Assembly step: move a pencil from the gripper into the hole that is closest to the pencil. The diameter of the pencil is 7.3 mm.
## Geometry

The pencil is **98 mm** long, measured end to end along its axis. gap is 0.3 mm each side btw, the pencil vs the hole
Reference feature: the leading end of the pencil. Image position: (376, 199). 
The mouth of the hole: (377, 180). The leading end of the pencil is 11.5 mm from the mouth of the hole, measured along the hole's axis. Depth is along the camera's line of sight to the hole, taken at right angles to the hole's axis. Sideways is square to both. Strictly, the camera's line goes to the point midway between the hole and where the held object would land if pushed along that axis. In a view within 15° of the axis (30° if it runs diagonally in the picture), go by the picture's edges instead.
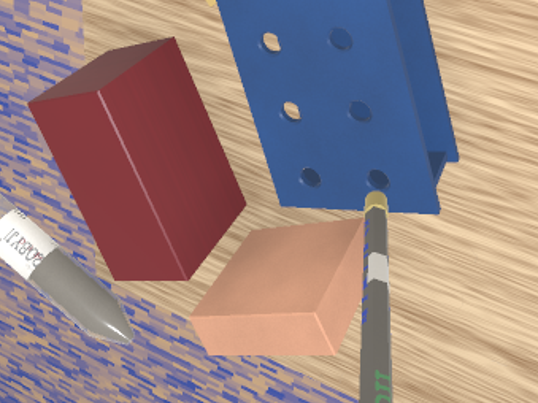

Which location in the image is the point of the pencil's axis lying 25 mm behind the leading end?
(376, 247)

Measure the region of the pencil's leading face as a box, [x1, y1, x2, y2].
[367, 192, 384, 207]

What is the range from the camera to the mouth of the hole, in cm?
23.5 cm

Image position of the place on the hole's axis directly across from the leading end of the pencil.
(365, 203)

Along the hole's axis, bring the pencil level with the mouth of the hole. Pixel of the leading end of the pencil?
(387, 177)

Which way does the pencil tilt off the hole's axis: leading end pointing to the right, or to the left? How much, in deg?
left, 14 deg

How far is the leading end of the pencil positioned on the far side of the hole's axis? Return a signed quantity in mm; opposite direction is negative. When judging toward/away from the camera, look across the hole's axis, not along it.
-4

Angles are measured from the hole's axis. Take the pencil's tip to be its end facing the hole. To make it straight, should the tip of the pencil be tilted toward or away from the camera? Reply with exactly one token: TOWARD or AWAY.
TOWARD

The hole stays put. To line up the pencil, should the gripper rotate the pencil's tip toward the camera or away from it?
Rotate the tip 19° toward the camera.

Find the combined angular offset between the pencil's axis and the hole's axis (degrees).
23 deg
